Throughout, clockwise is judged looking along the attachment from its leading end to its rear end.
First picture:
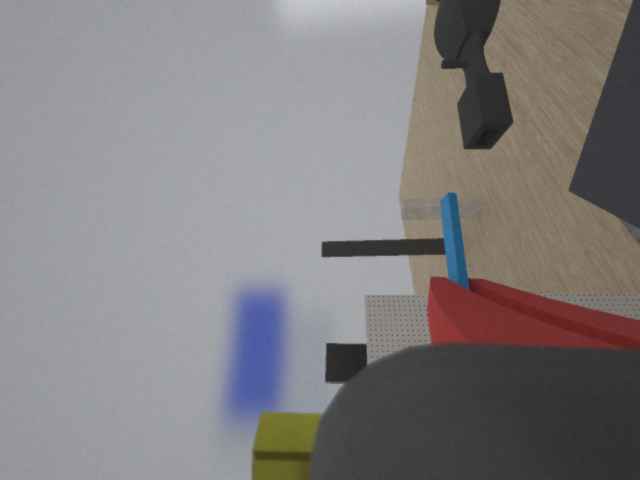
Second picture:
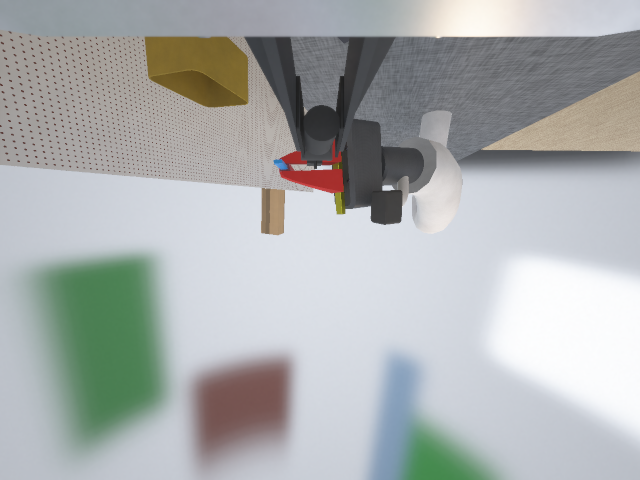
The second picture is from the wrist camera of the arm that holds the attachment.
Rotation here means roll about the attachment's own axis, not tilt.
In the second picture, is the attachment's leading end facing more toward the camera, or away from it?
Away
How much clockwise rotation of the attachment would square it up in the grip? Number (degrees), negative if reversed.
0.1
